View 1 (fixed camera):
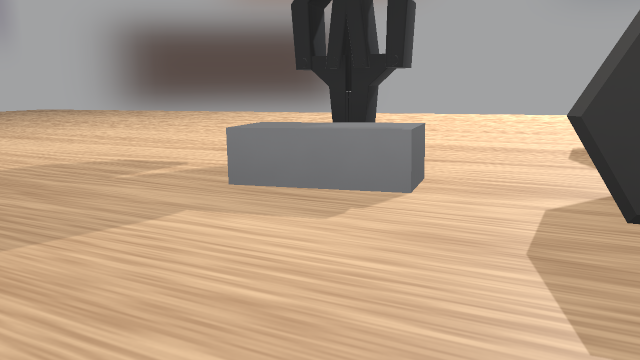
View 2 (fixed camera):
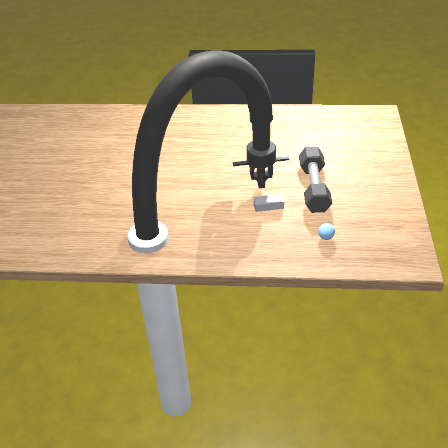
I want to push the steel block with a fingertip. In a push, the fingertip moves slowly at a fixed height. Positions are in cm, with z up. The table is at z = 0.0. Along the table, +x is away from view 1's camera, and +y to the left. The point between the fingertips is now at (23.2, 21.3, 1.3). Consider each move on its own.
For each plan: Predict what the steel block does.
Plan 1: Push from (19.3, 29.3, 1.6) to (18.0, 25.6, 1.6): It slides along with almost no turn.
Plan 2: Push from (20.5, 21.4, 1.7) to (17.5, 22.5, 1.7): It slides along with almost no turn.
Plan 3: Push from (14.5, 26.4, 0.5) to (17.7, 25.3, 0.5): It slides, and turns clockwise by about 30° (seen from above).
